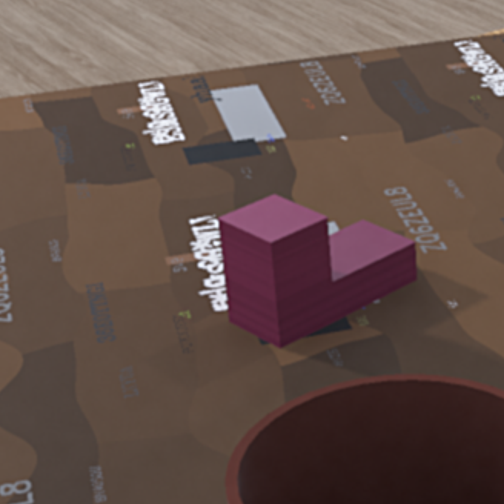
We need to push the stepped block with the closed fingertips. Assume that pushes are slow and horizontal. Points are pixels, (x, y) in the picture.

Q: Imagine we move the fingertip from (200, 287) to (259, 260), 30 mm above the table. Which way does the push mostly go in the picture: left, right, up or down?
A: right

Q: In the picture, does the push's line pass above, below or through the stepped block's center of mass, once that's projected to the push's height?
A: Through it

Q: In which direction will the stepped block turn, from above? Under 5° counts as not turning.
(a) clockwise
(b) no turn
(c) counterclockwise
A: b
